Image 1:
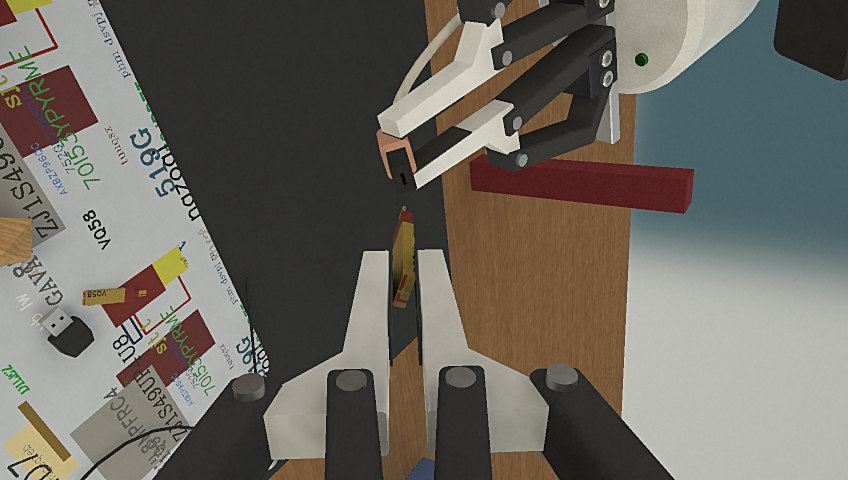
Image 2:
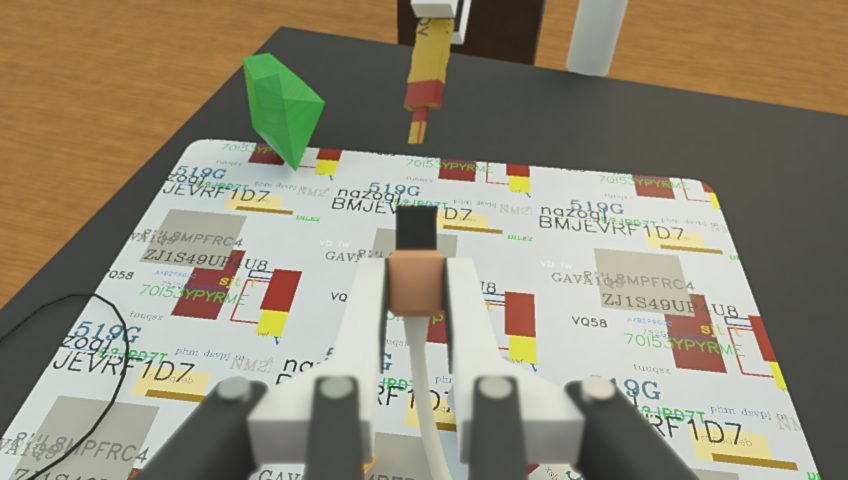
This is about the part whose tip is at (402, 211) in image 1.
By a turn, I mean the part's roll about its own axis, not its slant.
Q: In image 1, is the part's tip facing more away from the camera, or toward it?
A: Away

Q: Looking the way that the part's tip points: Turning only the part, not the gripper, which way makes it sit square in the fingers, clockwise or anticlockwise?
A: Anticlockwise
